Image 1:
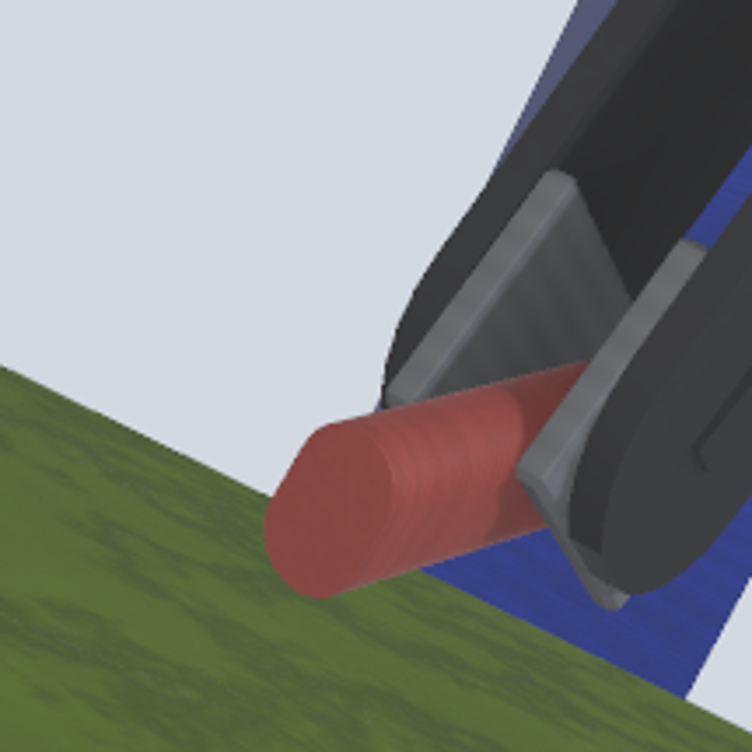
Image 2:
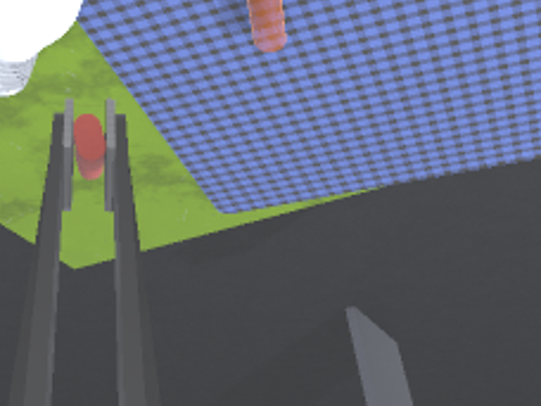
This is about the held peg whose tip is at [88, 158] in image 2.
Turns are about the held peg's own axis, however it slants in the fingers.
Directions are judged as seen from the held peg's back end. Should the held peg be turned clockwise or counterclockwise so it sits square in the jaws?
clockwise
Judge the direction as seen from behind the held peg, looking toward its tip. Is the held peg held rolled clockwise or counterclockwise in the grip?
counterclockwise
